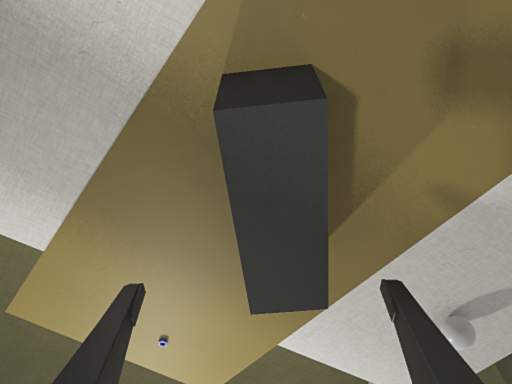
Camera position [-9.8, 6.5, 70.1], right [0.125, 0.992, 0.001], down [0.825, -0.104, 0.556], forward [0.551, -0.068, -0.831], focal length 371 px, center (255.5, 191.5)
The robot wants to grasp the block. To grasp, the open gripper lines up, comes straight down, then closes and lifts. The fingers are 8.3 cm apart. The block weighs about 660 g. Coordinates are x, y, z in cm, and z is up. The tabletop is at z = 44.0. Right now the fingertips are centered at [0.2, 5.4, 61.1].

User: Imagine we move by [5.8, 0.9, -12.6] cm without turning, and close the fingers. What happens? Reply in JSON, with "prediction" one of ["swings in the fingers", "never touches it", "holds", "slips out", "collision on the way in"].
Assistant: {"prediction": "holds"}

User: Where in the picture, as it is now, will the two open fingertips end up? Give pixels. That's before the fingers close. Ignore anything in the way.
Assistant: [223, 206] and [338, 204]

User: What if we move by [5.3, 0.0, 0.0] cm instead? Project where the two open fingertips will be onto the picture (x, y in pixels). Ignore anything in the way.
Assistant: [180, 371] and [372, 368]

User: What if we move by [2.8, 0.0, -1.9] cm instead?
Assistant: [173, 297] and [364, 294]

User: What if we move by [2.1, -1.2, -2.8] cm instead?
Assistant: [148, 274] and [333, 271]

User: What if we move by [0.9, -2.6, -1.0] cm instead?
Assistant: [94, 288] and [304, 285]
